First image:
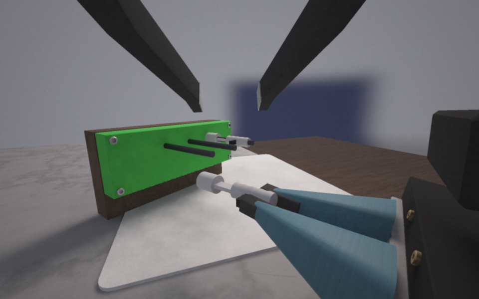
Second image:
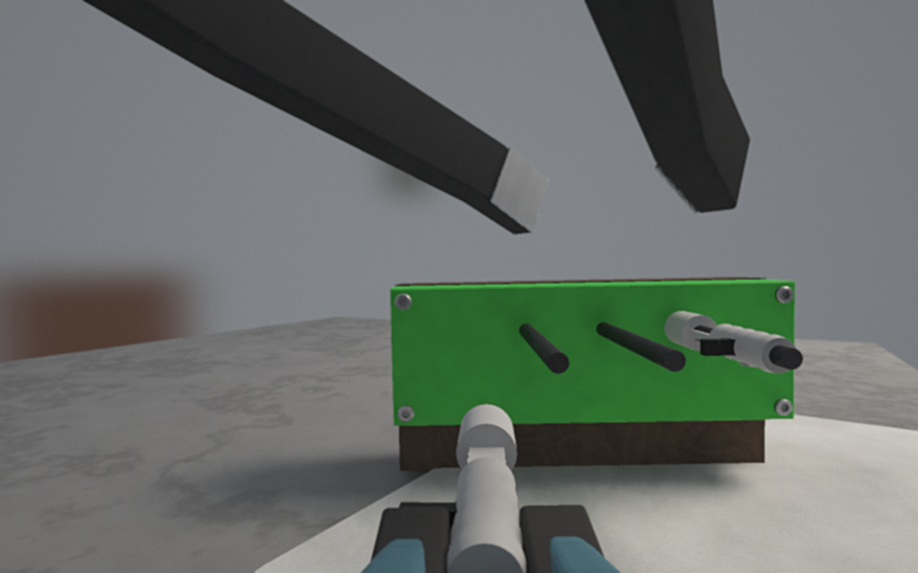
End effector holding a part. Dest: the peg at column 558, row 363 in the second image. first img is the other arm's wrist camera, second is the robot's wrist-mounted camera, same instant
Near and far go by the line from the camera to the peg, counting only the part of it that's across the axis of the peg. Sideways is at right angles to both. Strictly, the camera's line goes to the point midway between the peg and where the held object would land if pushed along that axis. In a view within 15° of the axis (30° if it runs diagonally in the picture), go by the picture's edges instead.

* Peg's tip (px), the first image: [212, 154]
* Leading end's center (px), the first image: [202, 180]
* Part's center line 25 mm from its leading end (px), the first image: [226, 187]
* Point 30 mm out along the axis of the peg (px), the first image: [241, 159]
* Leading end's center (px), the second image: [486, 430]
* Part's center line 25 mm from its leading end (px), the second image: [486, 468]
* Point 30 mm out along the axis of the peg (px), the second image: [586, 391]
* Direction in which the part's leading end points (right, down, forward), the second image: [0.06, -0.02, 1.00]
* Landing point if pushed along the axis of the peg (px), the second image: [485, 420]
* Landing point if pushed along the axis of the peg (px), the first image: [195, 178]

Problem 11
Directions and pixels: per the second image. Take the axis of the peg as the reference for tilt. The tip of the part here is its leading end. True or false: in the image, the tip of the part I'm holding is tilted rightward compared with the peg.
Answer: True

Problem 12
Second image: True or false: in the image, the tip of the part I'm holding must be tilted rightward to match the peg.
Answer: False

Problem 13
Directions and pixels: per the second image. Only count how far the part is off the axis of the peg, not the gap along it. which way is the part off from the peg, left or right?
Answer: left

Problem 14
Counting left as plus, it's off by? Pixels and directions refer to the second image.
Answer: 25 mm

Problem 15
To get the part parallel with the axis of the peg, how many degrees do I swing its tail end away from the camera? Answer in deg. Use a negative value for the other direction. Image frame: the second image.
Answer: 2

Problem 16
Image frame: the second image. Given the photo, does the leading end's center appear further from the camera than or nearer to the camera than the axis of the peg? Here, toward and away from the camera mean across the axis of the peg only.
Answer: Further

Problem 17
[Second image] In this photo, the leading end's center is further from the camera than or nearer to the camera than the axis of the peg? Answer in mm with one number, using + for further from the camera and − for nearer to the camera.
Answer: 6
